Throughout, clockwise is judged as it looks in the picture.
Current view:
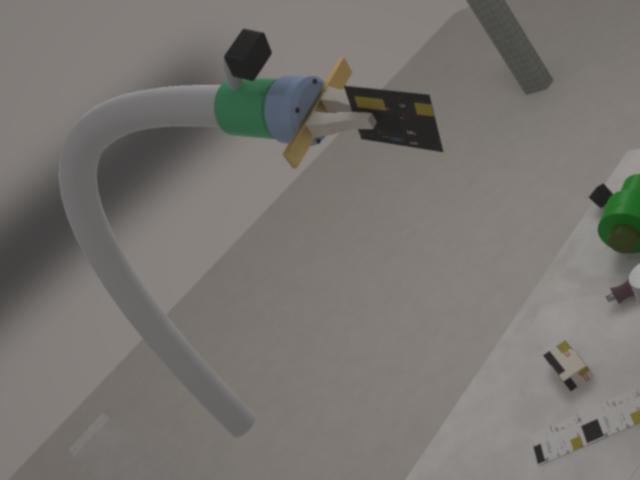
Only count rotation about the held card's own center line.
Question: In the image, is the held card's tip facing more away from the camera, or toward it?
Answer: Toward

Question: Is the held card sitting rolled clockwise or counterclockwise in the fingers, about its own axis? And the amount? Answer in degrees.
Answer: Clockwise, 15.1°
